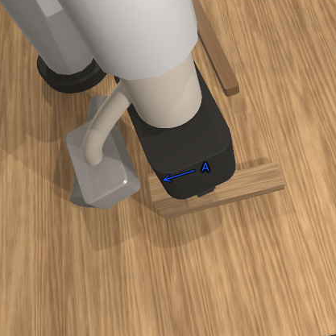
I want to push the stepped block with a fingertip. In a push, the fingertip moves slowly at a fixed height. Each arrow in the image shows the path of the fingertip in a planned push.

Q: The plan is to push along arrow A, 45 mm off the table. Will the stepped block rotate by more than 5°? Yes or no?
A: Yes
